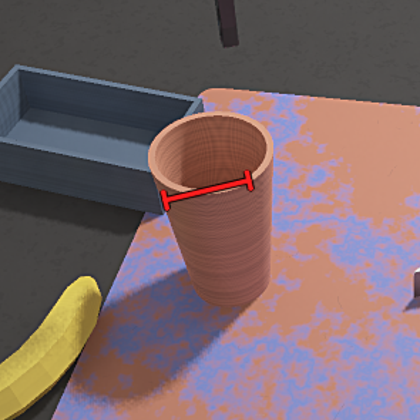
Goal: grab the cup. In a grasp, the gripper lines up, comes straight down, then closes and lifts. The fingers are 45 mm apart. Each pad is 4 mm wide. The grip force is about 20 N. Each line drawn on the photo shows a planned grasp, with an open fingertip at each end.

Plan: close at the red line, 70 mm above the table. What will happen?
A finger hits the cup on the way in.
